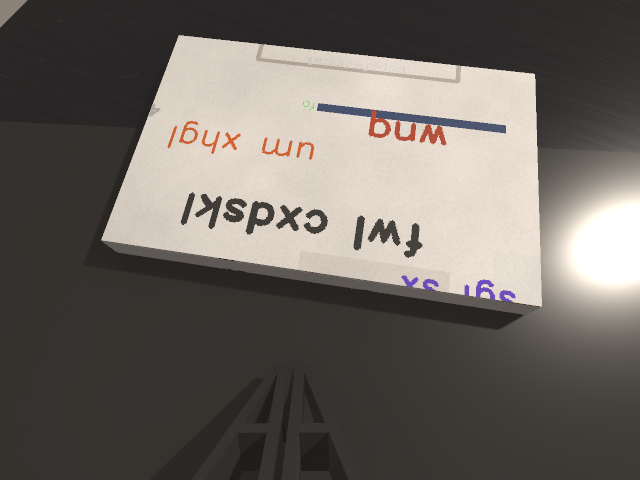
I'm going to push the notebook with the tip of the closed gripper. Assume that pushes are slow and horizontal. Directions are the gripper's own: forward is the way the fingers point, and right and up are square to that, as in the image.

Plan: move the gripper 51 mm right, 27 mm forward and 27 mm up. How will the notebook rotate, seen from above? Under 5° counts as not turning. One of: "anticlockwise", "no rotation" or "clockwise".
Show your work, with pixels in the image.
The push goes from (292, 373) to (460, 243).
In the image, it goes mostly right.
The center of mass is at (333, 160).
The push's line passes below the center of mass.
Pushing right, below the center of mass, turns it counterclockwise.
Answer: anticlockwise

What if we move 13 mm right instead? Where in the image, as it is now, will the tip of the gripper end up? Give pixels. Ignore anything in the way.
(340, 373)
